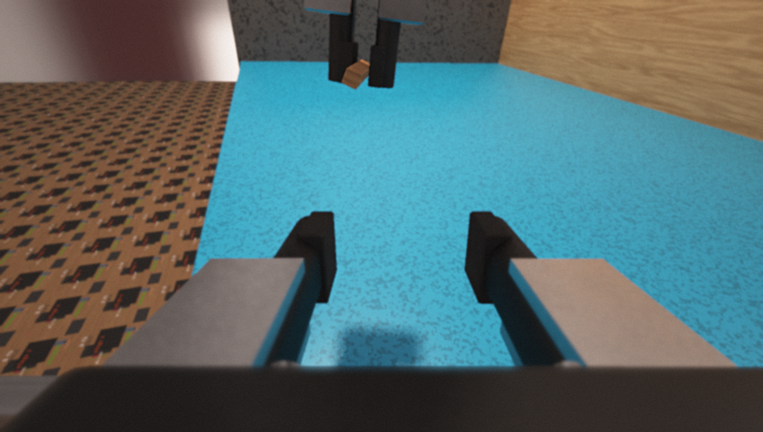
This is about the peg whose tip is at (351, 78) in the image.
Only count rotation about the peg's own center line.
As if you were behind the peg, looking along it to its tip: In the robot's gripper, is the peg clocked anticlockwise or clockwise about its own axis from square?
Anticlockwise
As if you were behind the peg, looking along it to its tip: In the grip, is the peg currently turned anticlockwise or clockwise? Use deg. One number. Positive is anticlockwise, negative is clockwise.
+19
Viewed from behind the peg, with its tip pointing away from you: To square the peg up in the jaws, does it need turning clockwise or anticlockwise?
Clockwise
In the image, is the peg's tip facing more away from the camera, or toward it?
Toward
